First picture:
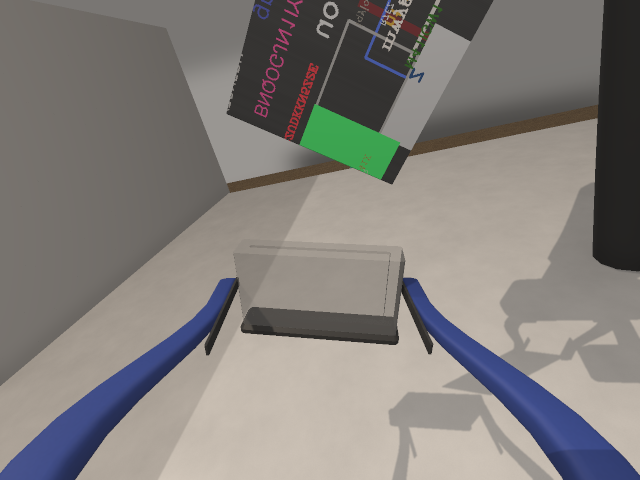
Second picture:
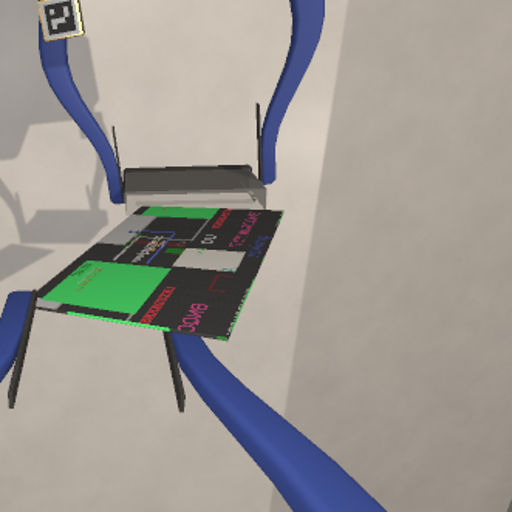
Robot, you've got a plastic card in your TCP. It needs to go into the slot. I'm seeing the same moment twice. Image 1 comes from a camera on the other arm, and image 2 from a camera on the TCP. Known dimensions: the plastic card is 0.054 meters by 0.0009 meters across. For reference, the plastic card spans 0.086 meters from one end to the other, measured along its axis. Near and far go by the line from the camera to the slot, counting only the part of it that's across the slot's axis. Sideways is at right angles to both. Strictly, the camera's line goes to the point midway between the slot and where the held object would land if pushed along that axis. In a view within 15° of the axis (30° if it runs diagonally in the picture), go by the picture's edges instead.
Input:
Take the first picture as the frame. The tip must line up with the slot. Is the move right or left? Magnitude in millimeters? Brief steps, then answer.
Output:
Tip at [312, 150], slot at [318, 249]
Gap along the axis ≈ 40.0 mm
Pushed straight in, it lands at [314, 263]
Its miss has a component of 4.1 px left
Scale that way ≈ 2.67 px/mm
Offset = 4.1 / 2.67 = 1.5 mm
Answer: right, 1.5 mm
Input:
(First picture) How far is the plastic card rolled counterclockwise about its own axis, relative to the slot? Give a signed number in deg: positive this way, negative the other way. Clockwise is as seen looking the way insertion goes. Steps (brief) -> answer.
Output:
Across its tip, its midline runs from [231, 115] to [387, 182]
Matched to the slot, that would run from [233, 115] to [388, 184]
So it's rolled about 4° counterclockwise
Answer: 4
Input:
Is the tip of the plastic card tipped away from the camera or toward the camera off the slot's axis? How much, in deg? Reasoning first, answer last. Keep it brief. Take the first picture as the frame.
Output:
If it were straight, the plastic card would be seen about 79° from end-on
It's seen about 77° from end-on
Its rear end leans 79 - 77 = 2° toward the camera, so its tip points away from the camera
Answer: away, 2°
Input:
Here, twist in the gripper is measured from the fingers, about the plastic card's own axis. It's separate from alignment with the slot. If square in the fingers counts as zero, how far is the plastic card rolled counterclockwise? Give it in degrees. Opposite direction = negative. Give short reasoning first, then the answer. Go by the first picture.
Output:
Across its tip, its midline runs from [231, 115] to [387, 182]
Square in the fingers, that would run from [235, 114] to [389, 186]
So it's rolled about 8° counterclockwise
Answer: 8
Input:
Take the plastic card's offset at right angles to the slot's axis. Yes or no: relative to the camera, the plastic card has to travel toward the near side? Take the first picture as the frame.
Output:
No
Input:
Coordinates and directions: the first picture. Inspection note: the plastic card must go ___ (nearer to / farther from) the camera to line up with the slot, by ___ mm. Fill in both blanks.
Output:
Farther from, 10.6 mm
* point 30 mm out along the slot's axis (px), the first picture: [317, 173]
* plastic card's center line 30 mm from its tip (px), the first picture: [355, 43]
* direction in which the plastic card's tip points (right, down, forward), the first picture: [-0.38, 0.81, 0.44]
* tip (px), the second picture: [208, 208]
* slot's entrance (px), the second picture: [194, 202]
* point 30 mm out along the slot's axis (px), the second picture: [203, 225]
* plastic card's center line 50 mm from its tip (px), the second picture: [163, 260]
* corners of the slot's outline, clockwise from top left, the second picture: [136, 201], [254, 199], [254, 203], [136, 205]
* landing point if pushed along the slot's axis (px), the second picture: [195, 180]
